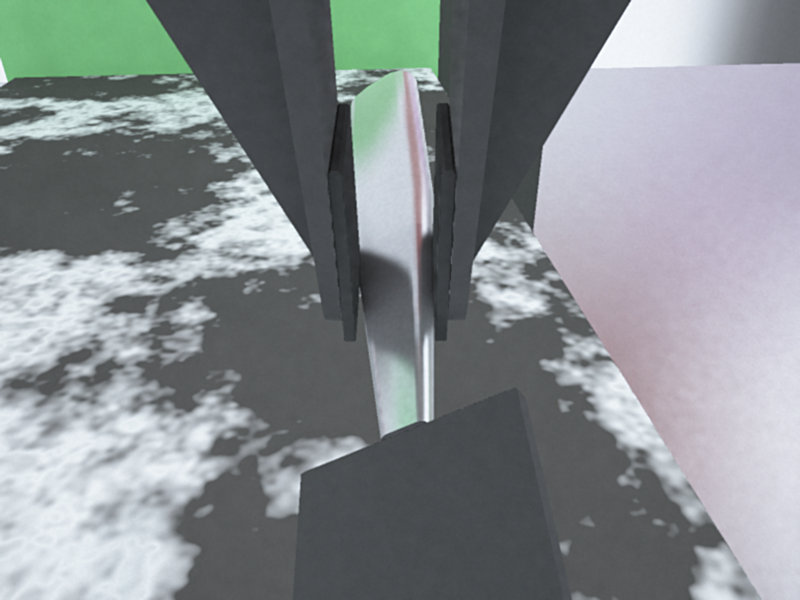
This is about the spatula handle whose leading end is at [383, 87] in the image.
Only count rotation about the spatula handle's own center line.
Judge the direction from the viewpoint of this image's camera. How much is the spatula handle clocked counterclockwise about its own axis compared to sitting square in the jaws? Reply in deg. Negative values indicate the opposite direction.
31
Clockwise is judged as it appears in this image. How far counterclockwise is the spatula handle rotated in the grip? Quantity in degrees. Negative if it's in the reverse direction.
31
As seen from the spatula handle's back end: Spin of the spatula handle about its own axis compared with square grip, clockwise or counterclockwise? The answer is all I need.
Counterclockwise
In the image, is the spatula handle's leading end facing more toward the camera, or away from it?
Away
